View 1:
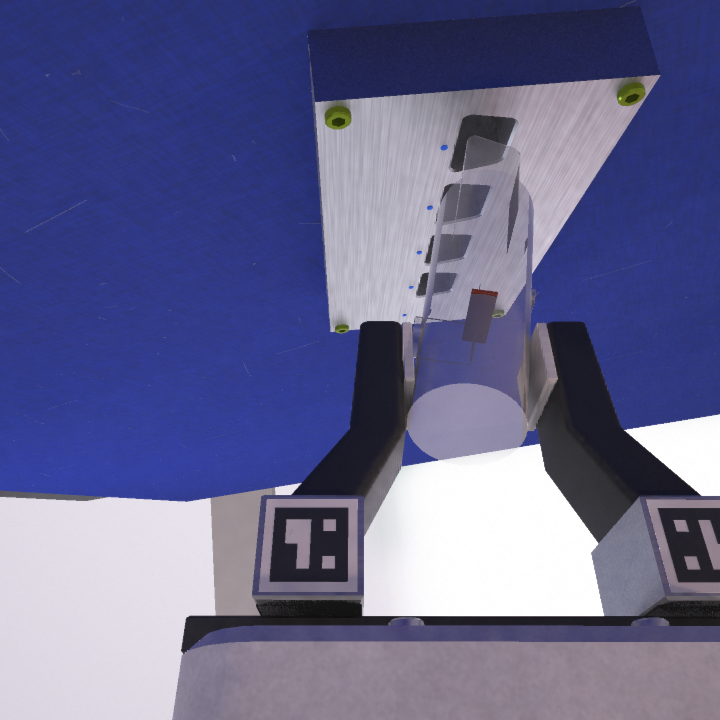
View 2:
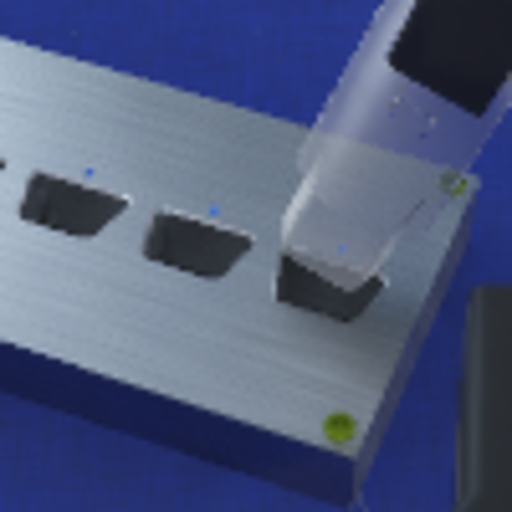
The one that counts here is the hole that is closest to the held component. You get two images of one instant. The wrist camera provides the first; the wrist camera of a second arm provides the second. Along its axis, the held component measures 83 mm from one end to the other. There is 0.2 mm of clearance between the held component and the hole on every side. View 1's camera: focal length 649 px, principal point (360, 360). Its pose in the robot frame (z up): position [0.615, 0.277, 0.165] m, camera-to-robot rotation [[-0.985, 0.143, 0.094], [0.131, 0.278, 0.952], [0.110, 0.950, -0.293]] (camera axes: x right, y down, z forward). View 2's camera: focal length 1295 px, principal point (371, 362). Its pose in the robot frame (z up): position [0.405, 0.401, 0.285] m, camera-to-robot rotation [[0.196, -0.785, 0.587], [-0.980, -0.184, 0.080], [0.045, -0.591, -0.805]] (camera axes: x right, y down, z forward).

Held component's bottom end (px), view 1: (488, 174)
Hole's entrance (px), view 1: (482, 143)
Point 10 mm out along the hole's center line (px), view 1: (488, 174)
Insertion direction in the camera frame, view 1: [-0.11, -0.95, 0.29]
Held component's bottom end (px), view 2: (324, 256)
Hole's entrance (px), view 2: (324, 285)
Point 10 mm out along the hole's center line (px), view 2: (324, 256)
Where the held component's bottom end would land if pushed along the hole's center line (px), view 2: (323, 285)
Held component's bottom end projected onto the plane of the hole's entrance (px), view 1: (482, 143)
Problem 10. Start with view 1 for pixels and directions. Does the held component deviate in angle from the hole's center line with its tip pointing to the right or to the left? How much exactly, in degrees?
Right, 10°
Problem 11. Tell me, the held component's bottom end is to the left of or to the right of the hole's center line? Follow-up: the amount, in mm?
0.0 mm
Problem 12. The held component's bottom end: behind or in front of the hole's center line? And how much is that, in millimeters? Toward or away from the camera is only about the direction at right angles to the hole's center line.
Behind, 0.1 mm
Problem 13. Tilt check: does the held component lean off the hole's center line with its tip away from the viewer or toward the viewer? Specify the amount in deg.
Away, 24°
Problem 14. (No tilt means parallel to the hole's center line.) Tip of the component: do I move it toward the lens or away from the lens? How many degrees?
Toward the lens, 24°
